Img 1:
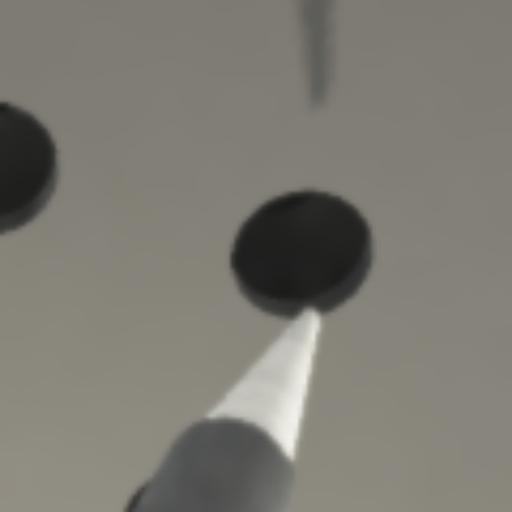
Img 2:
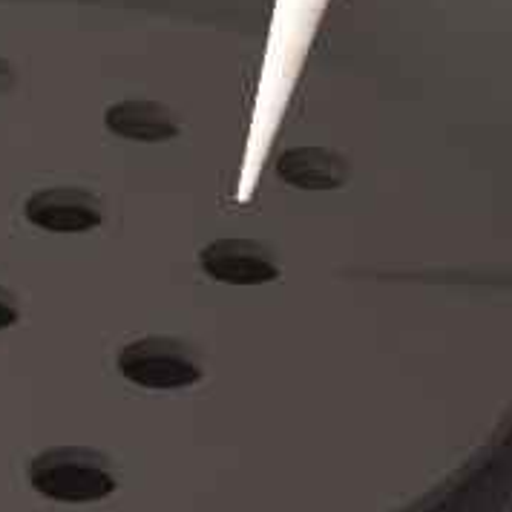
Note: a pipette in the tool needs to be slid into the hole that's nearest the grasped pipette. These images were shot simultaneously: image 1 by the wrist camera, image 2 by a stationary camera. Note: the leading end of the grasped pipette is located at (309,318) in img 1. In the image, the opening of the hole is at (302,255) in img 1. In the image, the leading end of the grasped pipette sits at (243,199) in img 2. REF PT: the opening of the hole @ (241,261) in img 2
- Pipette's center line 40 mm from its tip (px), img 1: (235,466)
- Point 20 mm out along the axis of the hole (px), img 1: (333,357)
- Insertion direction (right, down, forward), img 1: [-0.08, -0.59, 0.81]
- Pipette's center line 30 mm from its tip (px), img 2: (293,30)
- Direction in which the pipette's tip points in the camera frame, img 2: [-0.26, 0.92, 0.28]
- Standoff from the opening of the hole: 12 mm
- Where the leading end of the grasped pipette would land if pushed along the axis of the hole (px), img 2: (238,257)
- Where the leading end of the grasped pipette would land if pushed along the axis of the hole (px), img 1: (292,260)
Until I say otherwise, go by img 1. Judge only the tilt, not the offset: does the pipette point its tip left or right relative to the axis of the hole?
Right
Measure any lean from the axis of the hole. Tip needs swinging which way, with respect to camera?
Toward the camera.
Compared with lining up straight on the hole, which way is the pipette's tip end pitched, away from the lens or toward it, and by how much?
Away from the lens, 16°
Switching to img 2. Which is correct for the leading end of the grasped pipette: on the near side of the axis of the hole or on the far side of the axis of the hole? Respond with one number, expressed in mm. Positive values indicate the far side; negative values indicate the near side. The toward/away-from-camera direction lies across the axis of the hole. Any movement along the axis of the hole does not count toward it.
1
